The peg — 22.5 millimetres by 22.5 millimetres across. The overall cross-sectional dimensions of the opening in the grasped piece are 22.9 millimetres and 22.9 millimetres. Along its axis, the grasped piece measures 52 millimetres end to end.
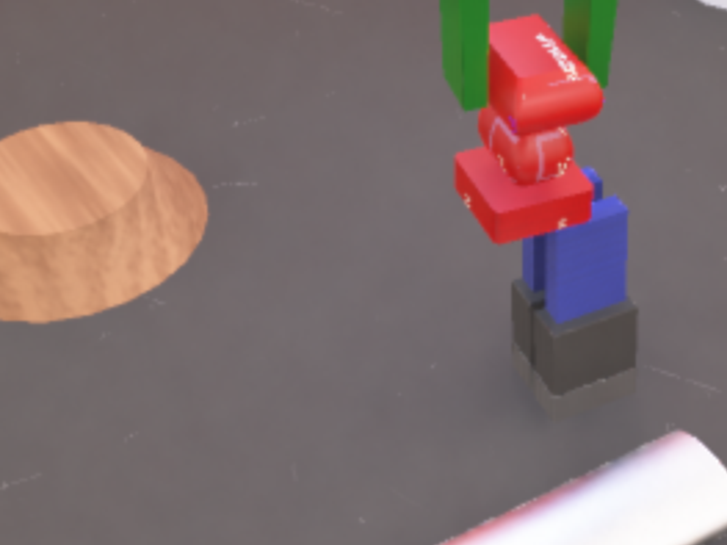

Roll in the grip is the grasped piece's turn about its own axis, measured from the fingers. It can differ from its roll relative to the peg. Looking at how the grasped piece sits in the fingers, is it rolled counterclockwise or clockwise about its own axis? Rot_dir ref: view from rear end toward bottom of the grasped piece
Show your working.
Across its bottom, its midline runs from (473, 215) to (570, 191)
Square in the fingers, that would run from (471, 212) to (571, 193)
So it's rolled about 5° counterclockwise
So: counterclockwise

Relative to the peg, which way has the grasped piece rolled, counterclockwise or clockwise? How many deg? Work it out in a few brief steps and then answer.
Across its bottom, its midline runs from (473, 215) to (570, 191)
Matched to the peg, that would run from (473, 216) to (569, 190)
So it's rolled about 2° clockwise
So: 2° clockwise

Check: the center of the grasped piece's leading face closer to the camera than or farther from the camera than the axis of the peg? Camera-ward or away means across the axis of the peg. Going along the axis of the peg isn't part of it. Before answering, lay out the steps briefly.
Bottom at (522, 203), peg at (574, 194)
Gap along the axis ≈ 1.0 mm
Pushed straight on, it lands at (522, 206)
Its miss has a component of 11.1 px closer to the camera
Scale that way ≈ 2.21 px/mm
Offset = 11.1 / 2.21 = 5.0 mm
So: closer

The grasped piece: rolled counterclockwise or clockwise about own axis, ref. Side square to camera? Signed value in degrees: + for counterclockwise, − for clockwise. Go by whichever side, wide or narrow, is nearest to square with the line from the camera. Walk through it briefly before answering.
Across its bottom, its midline runs from (473, 215) to (570, 191)
Square to the camera, that would run from (469, 201) to (575, 205)
So it's rolled about 26° counterclockwise
So: 26

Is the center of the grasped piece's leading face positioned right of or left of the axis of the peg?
left

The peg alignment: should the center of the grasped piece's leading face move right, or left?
right

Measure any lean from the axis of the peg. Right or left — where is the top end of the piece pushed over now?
It is pushed over to the right.

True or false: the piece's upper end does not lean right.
false

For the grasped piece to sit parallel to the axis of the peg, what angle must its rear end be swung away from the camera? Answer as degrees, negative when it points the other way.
-2

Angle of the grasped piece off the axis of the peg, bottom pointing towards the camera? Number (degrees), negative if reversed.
2

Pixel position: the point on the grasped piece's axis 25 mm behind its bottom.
(525, 129)

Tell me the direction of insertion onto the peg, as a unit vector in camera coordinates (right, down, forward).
[0.01, 0.80, 0.60]
